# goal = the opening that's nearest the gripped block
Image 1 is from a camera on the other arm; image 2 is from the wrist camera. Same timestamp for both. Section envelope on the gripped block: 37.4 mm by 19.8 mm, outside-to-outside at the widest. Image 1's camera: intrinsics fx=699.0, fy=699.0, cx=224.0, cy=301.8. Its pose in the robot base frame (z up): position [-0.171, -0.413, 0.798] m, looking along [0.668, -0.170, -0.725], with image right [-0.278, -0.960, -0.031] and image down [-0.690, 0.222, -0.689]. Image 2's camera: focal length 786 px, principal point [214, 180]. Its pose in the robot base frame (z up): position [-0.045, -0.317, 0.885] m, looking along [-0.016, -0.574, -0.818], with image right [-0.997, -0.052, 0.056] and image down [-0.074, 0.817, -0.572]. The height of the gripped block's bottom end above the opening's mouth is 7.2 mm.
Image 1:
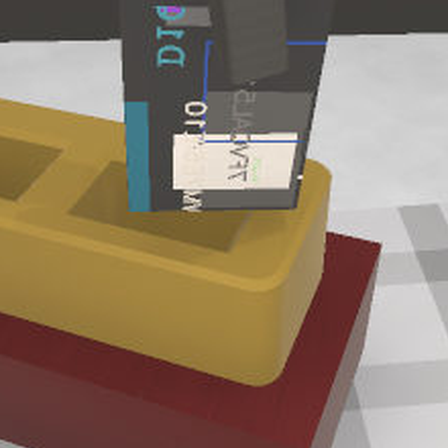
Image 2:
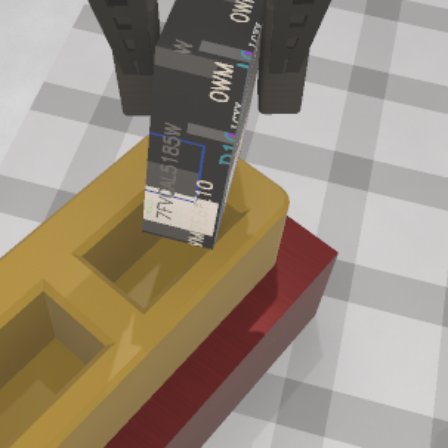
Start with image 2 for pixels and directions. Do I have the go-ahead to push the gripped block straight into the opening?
No. Tilt the gripped block's upper end 3 degrees left and 5 degrees toward the camera, pivoting on its lower end. Roll it 27 degrees clockwise, as seen from its upper end. Shift the gripped block 8.4 mm left and 9.5 mm toward the camera. Then guide it straight in.
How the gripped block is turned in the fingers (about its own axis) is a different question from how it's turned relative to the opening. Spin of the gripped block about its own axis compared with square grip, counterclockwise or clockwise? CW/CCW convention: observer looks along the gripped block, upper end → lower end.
Clockwise
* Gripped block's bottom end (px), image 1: [209, 183]
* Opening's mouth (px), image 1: [163, 196]
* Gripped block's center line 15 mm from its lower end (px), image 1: [213, 127]
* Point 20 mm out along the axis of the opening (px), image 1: [155, 124]
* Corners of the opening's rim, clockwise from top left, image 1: [111, 153], [260, 184], [224, 245], [64, 207]
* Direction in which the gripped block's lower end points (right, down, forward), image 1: [-0.07, 0.67, 0.74]
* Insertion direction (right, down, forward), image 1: [0.03, 0.69, 0.72]
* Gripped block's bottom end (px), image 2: [193, 190]
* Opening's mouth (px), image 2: [163, 230]
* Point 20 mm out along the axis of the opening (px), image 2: [163, 191]
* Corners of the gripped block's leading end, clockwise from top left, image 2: [177, 136], [240, 152], [212, 250], [142, 232]
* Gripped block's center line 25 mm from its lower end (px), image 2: [202, 130]
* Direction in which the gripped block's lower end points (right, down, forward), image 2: [-0.11, 0.63, 0.77]
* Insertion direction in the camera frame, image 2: [-0.06, 0.57, 0.82]
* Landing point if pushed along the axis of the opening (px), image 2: [193, 203]
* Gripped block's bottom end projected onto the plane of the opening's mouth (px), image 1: [211, 207]
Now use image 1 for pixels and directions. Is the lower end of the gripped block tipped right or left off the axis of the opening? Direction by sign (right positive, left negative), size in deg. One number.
-5
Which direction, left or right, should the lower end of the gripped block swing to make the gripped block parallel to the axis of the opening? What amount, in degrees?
5 degrees right
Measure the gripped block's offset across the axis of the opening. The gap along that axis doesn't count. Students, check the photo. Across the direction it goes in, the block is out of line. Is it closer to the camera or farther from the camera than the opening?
Closer
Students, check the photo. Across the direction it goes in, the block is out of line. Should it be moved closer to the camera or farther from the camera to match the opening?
Farther
